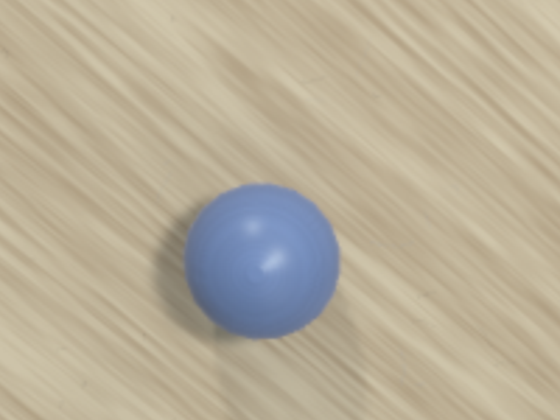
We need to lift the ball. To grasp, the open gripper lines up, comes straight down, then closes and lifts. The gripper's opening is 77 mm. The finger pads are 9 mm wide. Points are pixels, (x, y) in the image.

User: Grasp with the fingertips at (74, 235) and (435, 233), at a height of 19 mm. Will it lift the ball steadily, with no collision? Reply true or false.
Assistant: true
